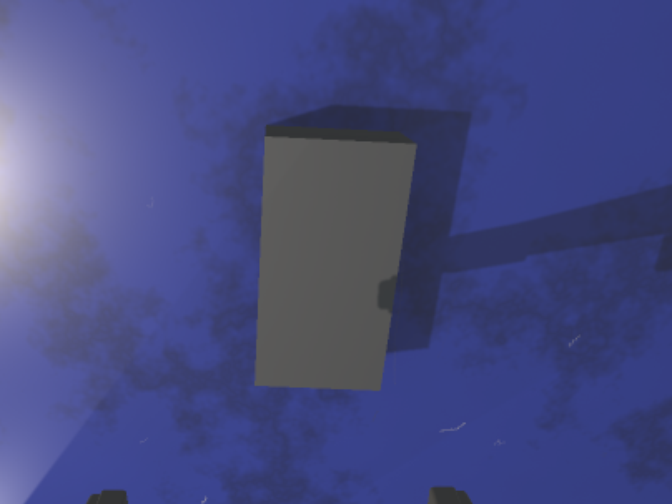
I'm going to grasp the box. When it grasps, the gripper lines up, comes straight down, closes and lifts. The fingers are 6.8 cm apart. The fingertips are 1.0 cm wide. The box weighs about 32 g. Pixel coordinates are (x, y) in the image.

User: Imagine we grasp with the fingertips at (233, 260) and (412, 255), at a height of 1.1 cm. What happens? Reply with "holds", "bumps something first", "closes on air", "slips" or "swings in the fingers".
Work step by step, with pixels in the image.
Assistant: Way in: clear.
The fingers overlap it by 1.7 cm from their tips.
Width at the pads: 4.9 cm
Once gripped, the pads press on it about 5° from head-on.
Weight: about 32 g
Center of mass: (324, 262), 0.1 cm horizontally from the middle of where it's gripped
The pads can hold that.
Answer: holds
